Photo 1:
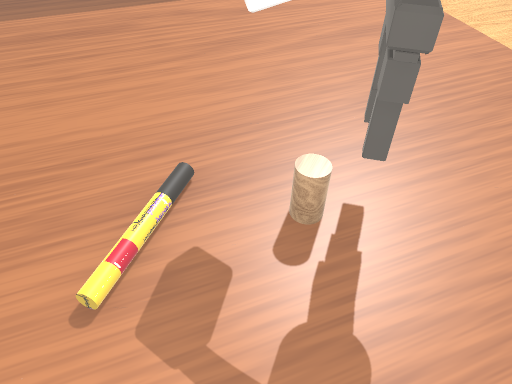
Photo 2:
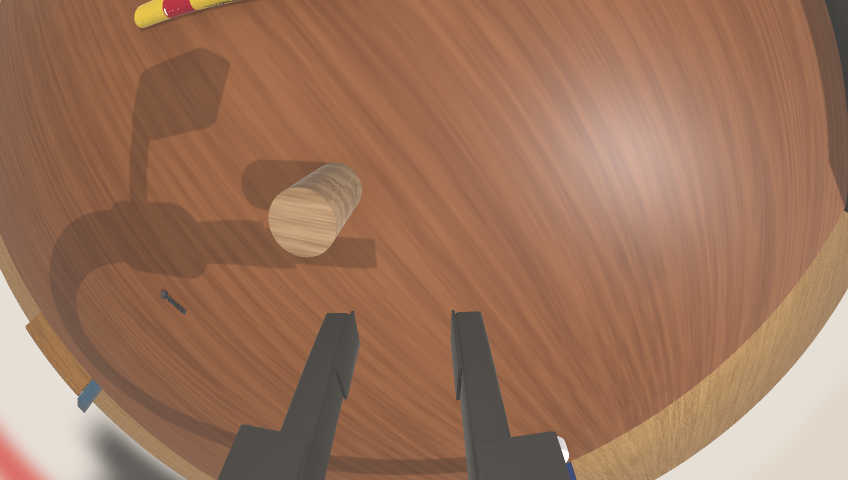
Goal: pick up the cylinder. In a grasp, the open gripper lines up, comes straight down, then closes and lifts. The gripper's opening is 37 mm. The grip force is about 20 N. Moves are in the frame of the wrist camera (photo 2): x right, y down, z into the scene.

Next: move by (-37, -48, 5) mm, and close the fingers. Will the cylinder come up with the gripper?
Yes

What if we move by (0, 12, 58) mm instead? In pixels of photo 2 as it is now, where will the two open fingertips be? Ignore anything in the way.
(378, 319) and (442, 318)

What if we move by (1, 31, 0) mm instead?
(364, 395) and (452, 395)

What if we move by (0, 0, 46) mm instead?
(375, 304) and (443, 303)

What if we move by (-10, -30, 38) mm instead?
(352, 249) and (425, 248)
